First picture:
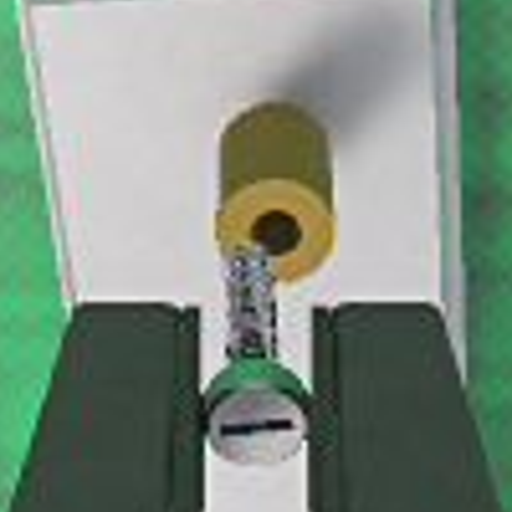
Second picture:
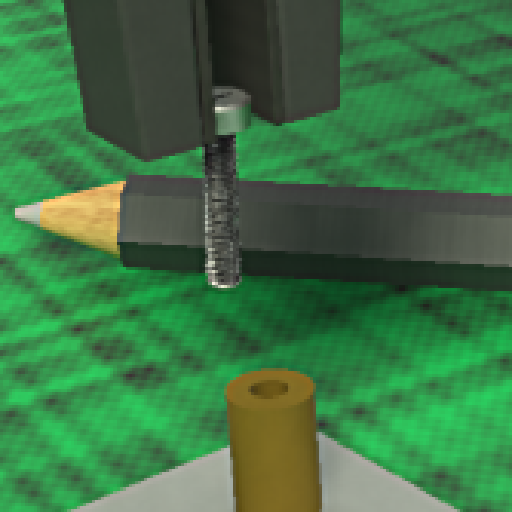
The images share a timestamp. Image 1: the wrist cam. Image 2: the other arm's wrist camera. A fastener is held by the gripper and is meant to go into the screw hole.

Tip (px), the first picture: [247, 262]
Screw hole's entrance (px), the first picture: [275, 233]
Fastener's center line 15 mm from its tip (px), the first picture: [255, 408]
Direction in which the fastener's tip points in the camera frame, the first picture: [-0.03, -0.60, 0.80]
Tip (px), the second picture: [224, 281]
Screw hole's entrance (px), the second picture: [269, 389]
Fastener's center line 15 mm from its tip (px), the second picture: [218, 117]
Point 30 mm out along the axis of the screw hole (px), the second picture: [244, 59]
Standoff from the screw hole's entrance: 9.4 mm
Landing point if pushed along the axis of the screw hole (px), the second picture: [232, 381]
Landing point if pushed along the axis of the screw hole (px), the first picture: [248, 187]
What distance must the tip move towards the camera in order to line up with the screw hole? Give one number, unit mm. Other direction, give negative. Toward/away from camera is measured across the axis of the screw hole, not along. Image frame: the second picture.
2.0
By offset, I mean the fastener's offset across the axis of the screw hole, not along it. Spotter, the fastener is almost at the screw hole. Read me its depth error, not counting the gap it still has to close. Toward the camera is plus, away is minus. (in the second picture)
-2.0 mm
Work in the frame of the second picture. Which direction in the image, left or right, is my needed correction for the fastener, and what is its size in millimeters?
Right, 3.1 mm
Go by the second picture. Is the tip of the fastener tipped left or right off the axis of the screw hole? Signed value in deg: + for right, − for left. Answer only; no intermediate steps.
-2
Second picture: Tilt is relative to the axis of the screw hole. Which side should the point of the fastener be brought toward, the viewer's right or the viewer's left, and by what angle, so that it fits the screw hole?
The viewer's right, 2°
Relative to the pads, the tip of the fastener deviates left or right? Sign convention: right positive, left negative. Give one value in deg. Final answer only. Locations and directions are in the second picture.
-2
